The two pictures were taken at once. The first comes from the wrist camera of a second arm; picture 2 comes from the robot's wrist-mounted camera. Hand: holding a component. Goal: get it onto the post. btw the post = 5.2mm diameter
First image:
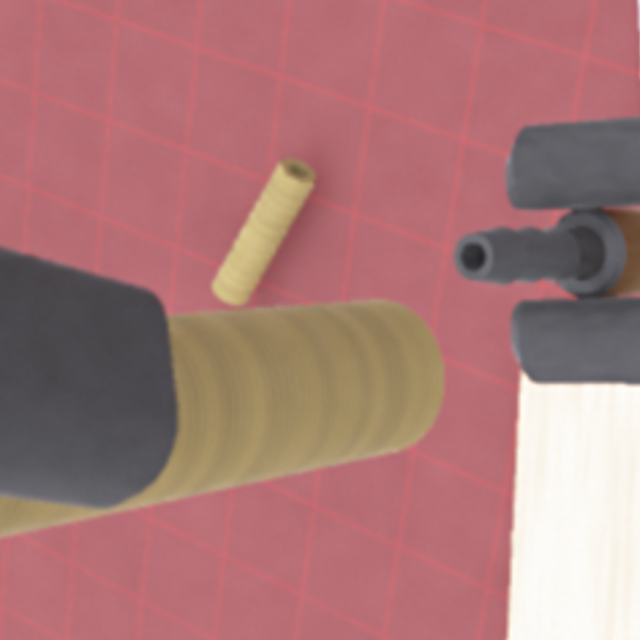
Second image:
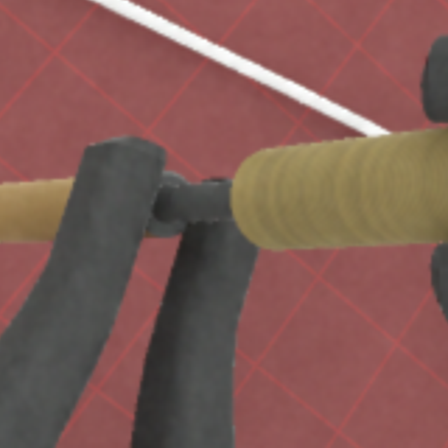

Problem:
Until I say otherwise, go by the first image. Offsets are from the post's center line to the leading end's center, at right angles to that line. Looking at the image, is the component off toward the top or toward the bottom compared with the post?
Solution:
It's off toward the bottom of the image.
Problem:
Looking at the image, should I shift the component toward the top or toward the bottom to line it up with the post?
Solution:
Shift it toward the top of the image.
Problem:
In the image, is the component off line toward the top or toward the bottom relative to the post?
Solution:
Toward the bottom
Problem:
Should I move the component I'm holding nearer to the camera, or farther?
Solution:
I should move it farther.
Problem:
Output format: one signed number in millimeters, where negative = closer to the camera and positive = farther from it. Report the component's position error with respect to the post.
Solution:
-3.4
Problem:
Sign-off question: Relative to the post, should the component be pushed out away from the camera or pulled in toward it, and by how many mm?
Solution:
Out away from the camera, 3.4 mm
